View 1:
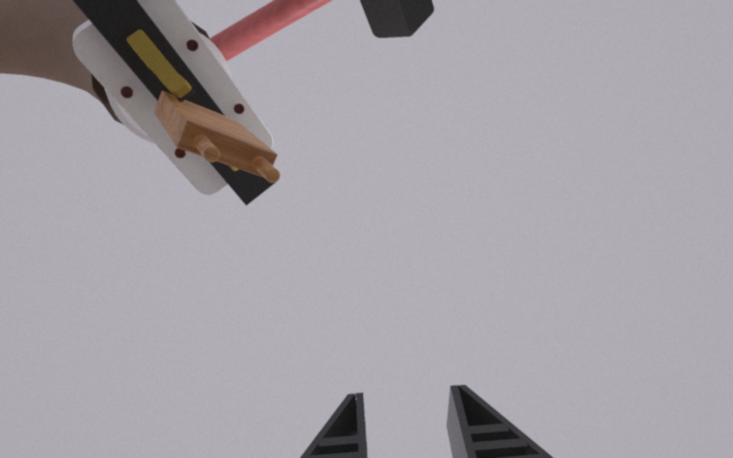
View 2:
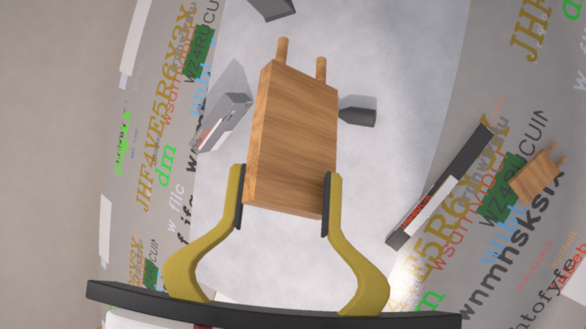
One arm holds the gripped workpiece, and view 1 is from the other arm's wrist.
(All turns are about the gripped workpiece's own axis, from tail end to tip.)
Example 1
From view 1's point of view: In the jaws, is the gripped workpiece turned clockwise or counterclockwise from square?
Counterclockwise
